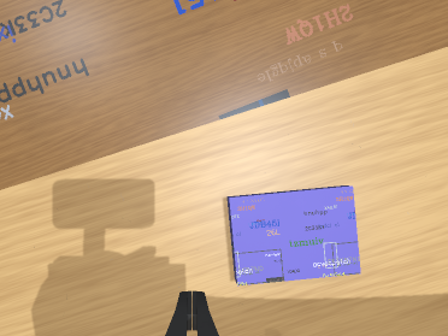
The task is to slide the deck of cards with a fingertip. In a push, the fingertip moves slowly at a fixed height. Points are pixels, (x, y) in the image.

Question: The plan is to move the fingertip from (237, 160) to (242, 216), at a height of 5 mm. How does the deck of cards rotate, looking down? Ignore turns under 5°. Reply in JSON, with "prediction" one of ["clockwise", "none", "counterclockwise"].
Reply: {"prediction": "counterclockwise"}
